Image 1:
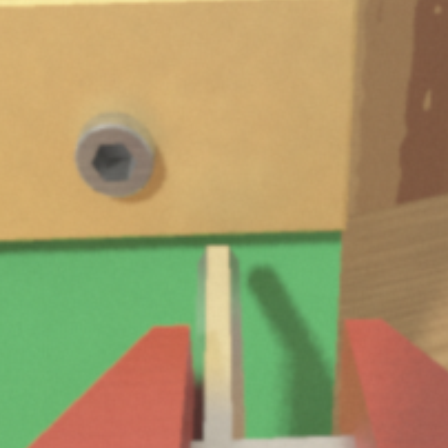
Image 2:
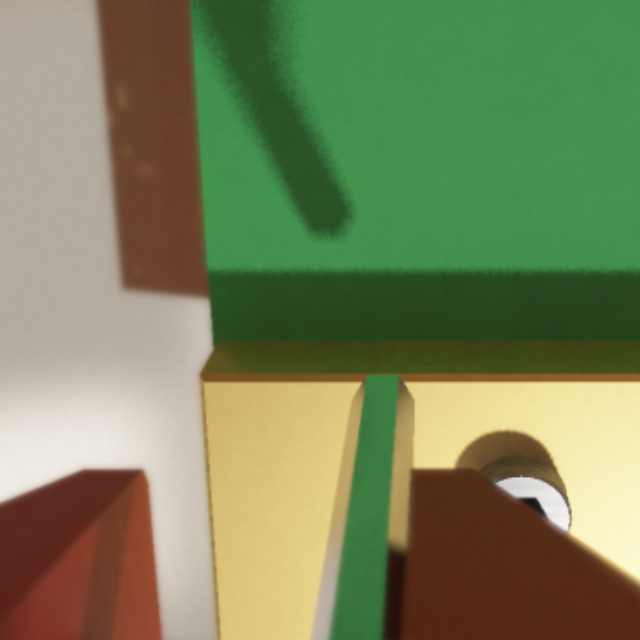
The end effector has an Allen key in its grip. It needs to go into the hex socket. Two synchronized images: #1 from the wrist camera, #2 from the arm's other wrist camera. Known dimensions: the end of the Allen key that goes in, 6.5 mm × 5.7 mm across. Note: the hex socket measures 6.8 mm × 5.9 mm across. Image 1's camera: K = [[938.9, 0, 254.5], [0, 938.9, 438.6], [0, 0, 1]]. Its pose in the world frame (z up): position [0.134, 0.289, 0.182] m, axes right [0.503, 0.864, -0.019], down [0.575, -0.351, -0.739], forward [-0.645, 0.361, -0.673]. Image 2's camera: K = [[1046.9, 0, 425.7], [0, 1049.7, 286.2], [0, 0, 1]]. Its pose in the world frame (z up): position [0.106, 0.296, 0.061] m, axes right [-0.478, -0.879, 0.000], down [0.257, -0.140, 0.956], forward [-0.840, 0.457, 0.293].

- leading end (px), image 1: (218, 260)
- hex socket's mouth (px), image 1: (113, 162)
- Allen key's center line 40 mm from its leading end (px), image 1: (219, 431)
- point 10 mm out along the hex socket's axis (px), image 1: (108, 195)
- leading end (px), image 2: (383, 398)
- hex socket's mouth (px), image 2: (519, 521)
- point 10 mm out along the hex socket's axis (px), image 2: (528, 571)
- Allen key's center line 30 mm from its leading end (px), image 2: (367, 555)
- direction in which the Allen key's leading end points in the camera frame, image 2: [0.00, -0.29, 0.96]
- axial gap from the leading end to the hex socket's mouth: 2.5 mm
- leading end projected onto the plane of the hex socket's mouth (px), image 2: (384, 389)
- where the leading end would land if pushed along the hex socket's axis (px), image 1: (218, 252)
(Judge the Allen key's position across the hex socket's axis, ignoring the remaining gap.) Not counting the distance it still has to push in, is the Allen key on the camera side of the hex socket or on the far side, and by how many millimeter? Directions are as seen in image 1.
On the far side, 13.2 mm.
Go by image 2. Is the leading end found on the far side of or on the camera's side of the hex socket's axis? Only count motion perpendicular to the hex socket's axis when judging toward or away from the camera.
camera's side
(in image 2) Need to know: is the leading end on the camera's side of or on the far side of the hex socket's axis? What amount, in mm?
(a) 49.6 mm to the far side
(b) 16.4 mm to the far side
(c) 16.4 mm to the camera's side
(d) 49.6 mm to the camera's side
c
